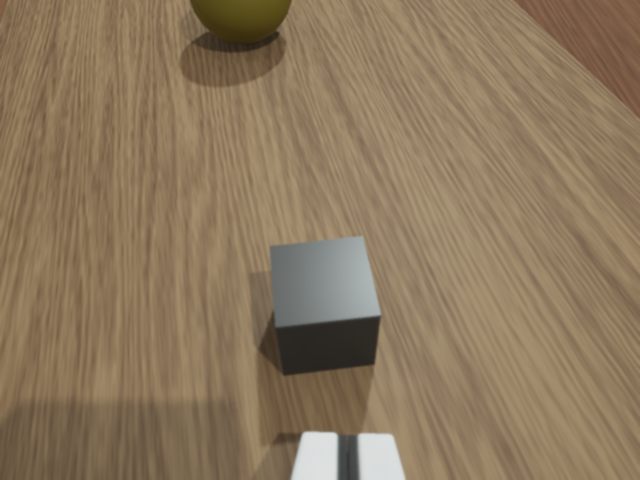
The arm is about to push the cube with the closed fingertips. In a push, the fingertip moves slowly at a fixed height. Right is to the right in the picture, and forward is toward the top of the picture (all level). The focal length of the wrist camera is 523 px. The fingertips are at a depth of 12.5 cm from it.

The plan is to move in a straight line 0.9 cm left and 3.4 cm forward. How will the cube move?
It slides, and turns clockwise by about 10° (seen from above).

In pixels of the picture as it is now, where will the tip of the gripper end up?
[310, 332]

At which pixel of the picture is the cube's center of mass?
[322, 306]
